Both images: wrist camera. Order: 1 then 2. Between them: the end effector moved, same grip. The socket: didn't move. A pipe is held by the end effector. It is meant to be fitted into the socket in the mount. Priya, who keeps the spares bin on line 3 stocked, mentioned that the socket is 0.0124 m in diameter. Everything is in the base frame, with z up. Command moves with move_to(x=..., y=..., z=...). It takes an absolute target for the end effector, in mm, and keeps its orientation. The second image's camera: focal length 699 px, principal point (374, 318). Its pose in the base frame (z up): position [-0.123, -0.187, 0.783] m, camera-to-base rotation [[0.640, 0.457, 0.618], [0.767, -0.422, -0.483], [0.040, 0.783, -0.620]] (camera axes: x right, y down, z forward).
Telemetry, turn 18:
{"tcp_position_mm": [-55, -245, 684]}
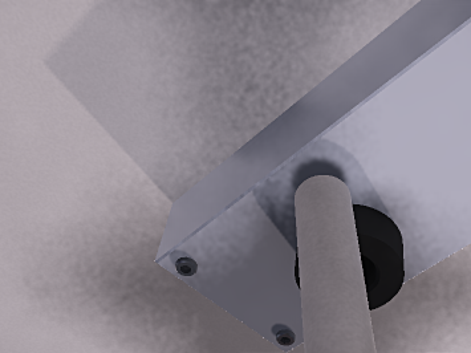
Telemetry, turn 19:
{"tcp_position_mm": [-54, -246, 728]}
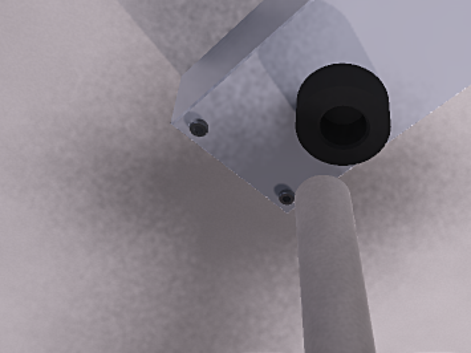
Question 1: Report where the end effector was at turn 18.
[-55, -245, 684]
